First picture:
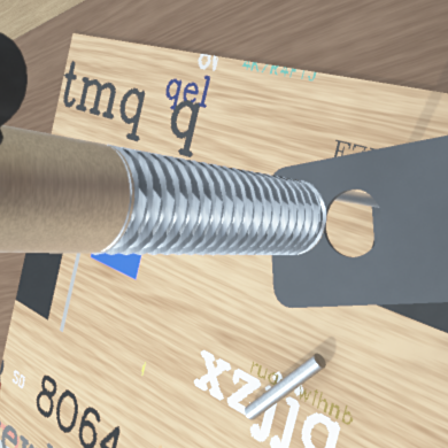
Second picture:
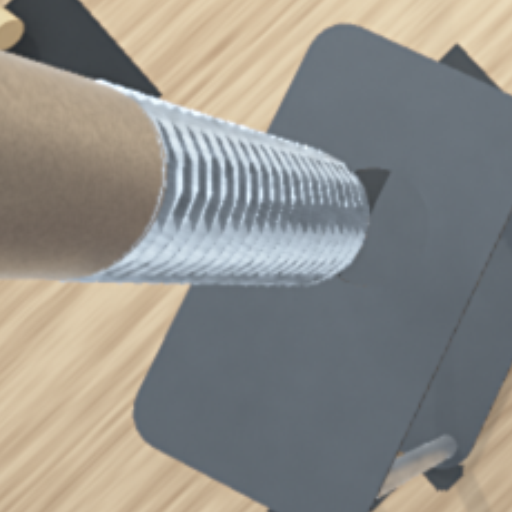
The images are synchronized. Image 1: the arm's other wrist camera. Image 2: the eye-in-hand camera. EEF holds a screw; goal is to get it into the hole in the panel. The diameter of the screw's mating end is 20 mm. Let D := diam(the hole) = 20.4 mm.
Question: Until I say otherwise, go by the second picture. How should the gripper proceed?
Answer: It's lined up and straight, so push it straight in.
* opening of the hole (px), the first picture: (351, 223)
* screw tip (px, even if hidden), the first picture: (296, 217)
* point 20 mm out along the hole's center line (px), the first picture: (315, 219)
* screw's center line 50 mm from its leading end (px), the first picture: (146, 203)
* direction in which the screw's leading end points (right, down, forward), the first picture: [0.55, 0.06, 0.83]
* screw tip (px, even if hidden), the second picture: (307, 217)
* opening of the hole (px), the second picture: (370, 227)
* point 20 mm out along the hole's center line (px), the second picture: (329, 220)
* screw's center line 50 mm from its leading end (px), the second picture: (130, 188)
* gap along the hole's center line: 28.9 mm
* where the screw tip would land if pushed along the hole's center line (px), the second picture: (369, 227)
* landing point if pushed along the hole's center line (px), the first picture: (352, 223)
